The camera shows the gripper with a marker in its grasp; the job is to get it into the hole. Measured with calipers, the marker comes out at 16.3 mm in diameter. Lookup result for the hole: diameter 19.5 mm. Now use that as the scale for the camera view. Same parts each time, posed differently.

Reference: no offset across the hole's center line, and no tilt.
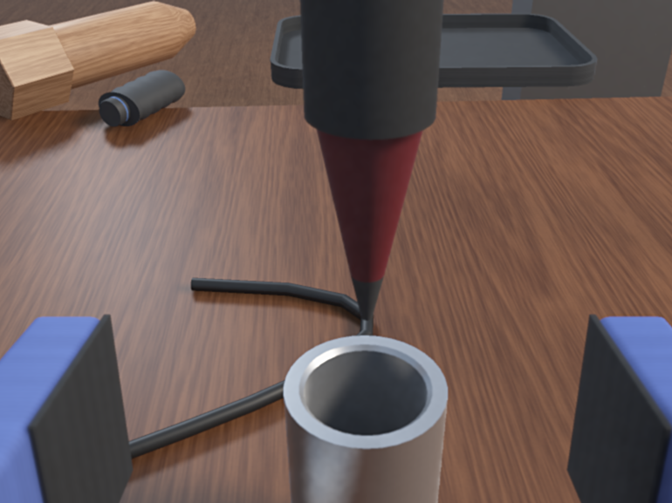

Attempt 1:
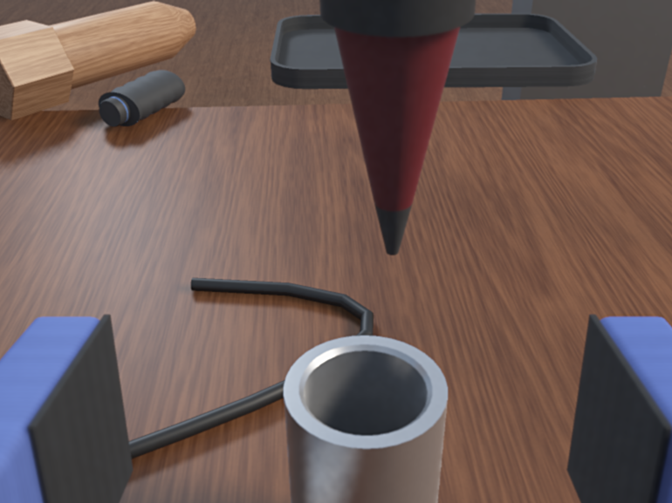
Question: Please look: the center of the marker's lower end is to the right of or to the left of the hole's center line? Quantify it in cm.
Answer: Right, 0.3 cm
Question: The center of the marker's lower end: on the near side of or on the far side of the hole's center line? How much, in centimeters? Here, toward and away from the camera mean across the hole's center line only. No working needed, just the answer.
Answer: Near side, 0.4 cm
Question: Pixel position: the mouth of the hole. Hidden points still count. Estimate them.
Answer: [365, 386]
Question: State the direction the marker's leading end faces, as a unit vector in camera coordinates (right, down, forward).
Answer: [0.02, 0.81, 0.59]

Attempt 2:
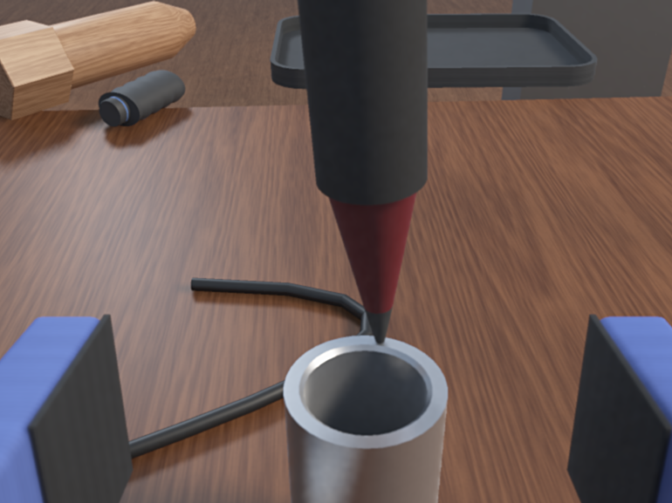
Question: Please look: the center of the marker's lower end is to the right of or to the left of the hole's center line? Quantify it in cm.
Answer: Right, 0.2 cm
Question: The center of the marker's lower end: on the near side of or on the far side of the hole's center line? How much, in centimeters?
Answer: Far side, 1.1 cm
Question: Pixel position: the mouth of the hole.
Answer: [365, 386]
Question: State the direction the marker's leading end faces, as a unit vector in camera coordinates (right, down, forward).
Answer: [0.06, 0.83, 0.56]
